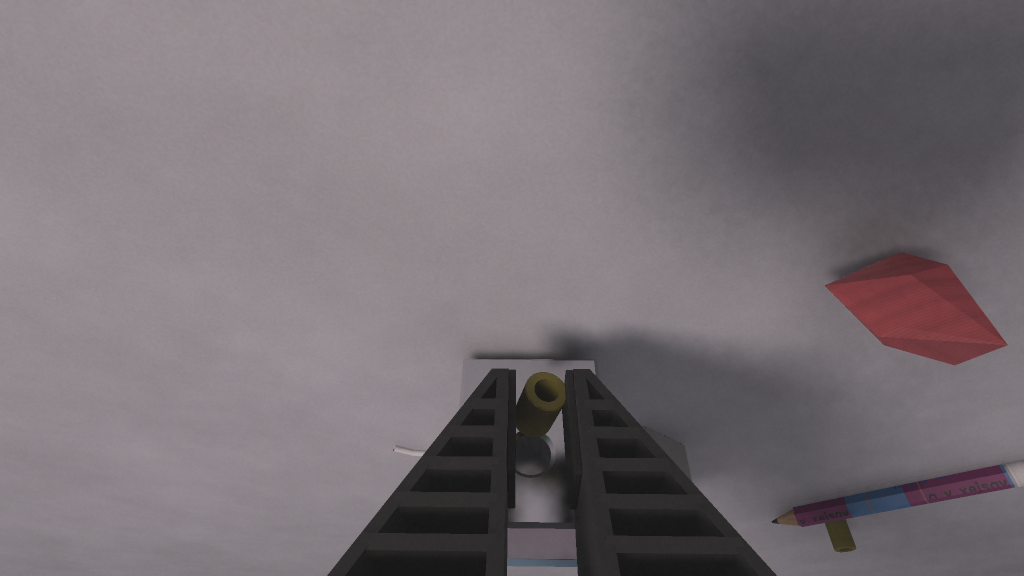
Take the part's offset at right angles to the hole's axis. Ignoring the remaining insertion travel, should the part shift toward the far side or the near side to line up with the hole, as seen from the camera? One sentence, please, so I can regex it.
It should shift toward the near side.

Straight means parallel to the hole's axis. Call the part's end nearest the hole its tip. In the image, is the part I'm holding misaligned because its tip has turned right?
No

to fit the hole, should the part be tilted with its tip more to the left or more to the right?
right

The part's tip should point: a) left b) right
b
